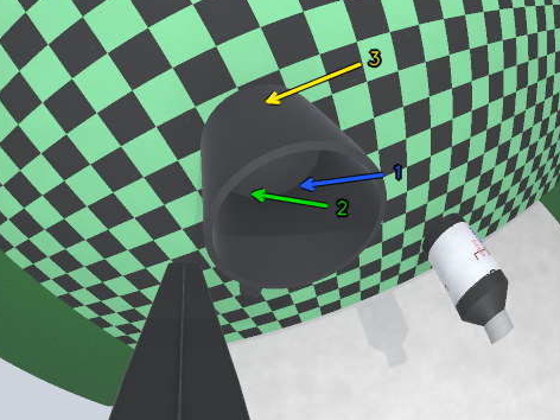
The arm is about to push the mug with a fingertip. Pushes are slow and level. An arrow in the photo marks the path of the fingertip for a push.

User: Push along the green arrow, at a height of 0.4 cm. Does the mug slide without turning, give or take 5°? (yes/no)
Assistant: no
